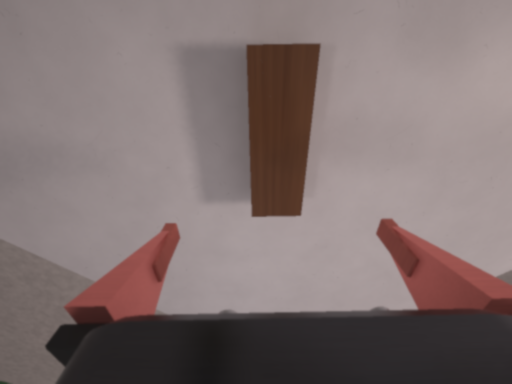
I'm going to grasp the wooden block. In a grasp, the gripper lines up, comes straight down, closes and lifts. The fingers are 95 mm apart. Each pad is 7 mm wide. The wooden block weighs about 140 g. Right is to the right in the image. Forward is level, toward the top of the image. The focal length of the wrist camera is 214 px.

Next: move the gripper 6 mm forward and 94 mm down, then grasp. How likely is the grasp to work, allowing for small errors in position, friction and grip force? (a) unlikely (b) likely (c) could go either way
b
